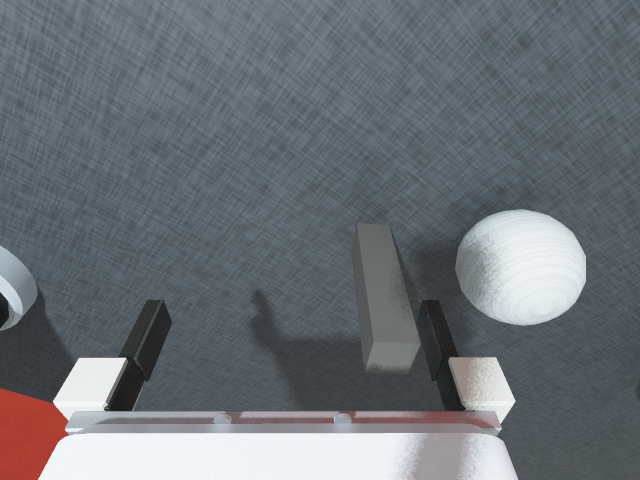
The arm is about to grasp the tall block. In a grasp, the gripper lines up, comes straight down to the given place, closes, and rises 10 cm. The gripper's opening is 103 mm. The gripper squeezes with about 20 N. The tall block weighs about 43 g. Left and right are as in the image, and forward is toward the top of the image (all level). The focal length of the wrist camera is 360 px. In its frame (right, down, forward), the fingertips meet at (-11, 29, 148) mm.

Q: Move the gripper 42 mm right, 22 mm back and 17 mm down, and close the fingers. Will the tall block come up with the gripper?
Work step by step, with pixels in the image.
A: Open fingertips: (277, 313) and (489, 313)
Their height above the table: 74 mm
Way in: clear.
The fingers overlap it by 17 mm from their tips.
Width at the pads: 21 mm
Once gripped, the pads press on it head-on.
Weight: about 43 g
Center of mass: (378, 288), 10 mm horizontally from the middle of where it's gripped
The pads can hold that.
Answer: Yes.

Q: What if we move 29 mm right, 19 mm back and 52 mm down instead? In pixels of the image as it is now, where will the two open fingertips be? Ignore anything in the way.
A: (260, 260) and (445, 260)

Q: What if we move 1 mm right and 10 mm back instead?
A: (177, 326) and (418, 326)
